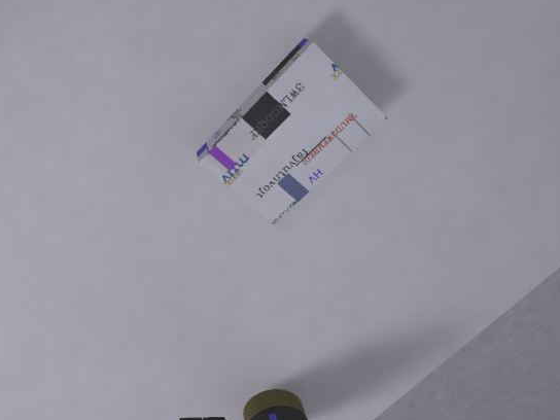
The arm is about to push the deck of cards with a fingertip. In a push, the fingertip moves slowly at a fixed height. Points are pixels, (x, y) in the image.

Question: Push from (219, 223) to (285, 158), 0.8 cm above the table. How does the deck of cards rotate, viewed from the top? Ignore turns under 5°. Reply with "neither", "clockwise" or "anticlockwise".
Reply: anticlockwise
